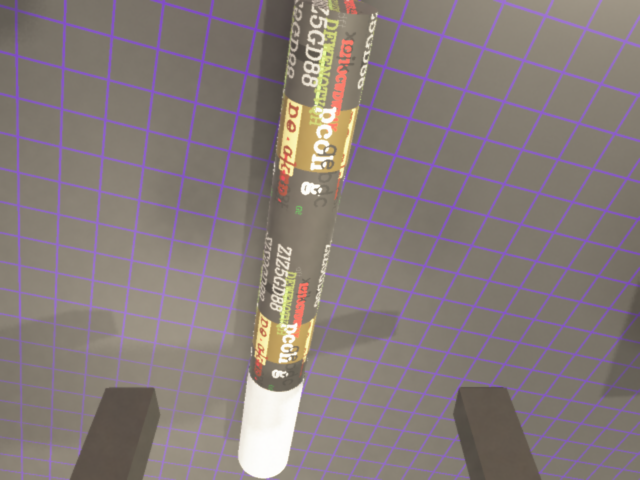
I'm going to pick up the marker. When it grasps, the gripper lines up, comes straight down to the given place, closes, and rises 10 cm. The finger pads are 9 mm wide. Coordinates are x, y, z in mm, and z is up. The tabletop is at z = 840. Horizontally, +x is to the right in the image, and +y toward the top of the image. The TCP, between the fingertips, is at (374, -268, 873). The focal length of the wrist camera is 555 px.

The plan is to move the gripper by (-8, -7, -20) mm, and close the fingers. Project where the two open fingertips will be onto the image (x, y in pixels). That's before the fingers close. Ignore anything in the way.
(149, 356) and (405, 356)

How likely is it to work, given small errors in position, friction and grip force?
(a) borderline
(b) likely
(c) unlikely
c

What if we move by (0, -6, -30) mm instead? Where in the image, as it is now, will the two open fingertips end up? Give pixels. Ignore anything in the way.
(186, 328) and (428, 328)
